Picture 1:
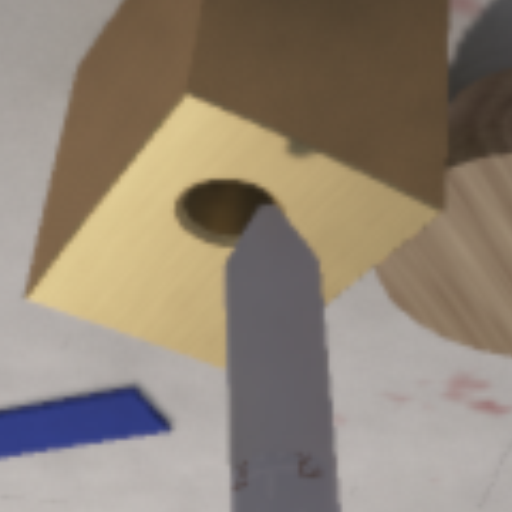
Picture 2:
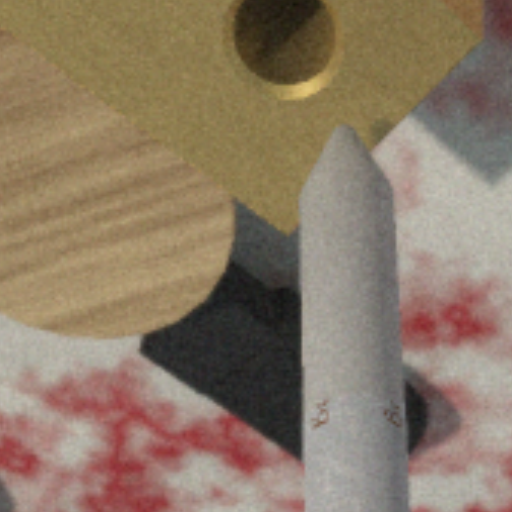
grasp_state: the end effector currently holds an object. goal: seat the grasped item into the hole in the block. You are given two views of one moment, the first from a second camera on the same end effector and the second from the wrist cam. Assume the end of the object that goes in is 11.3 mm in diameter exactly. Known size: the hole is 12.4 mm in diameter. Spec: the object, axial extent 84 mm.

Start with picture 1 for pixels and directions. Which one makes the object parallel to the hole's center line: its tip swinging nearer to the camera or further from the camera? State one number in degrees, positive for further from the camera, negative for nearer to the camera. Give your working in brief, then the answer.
If it were straight, the object would be seen about 51° from end-on
It's seen about 44° from end-on
Its tail end leans 51 - 44 = 7° nearer to the camera, so its tip points further from the camera
Answer: -7

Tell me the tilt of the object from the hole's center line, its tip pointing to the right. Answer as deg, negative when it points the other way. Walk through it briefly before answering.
Tip at (268, 212)
30 mm back along its center line: (279, 399)
If it were straight, that would be at (244, 415)
The difference has a component of 31.5 px to the right
At about 9.09 px/mm, that's 31.5 / 9.09 = 3.5 mm
Its tail end leans asin(3.5 / 30) = 7° that way, so its tip points to the left
Answer: -7

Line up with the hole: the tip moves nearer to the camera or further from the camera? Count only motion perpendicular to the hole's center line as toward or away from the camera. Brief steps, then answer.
Picture 1: tip at (268, 212), hole at (229, 214)
Picture 2: tip at (344, 133), hole at (283, 41)
Let g be the gap along the axis, d the offset away from picture 1's camera, and s the offset to the right in picture 1
s ≈ 4.8 mm
In picture 1 it looks -0.9 mm out along the axis: 0.78 g + 0.63 d - 0.01 s = -0.9
In picture 2 it looks 8.8 mm across the axis (right is positive): -1.0 d - 0.09 s = 8.8
Solving: g = 6.4 mm, d = -9.2 mm
Answer: Further
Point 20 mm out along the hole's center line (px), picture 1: (213, 336)
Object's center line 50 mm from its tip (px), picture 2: (357, 493)
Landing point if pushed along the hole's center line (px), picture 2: (347, 99)
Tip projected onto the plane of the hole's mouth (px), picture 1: (273, 173)
